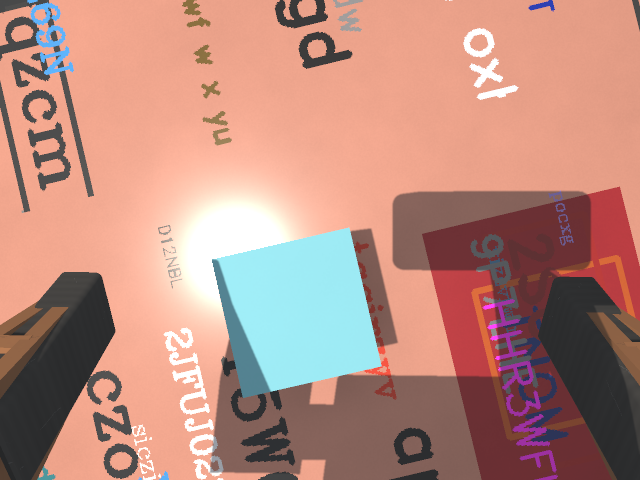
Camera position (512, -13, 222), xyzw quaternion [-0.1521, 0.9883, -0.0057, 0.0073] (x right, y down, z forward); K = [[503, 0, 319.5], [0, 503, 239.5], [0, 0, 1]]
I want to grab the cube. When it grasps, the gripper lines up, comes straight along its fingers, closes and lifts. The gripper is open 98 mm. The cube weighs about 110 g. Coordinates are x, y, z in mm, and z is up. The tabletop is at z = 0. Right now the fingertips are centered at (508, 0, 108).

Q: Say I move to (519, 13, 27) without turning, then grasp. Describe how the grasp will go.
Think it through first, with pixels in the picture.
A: Open fingertips: (164, 304) and (416, 306)
Their height above the table: 27 mm
Way in: clear.
The fingers overlap it by 30 mm from their tips.
Width at the pads: 54 mm
Once gripped, the pads press on it about 5° from head-on.
Weight: about 110 g
Center of mass: (299, 304)
The pads can hold that.
Answer: It's held firmly, and lifts cleanly.

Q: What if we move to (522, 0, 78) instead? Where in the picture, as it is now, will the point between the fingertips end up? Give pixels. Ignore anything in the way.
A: (281, 279)

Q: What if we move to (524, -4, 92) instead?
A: (272, 267)

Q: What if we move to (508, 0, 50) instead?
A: (326, 285)

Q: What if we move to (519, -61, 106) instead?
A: (361, 40)
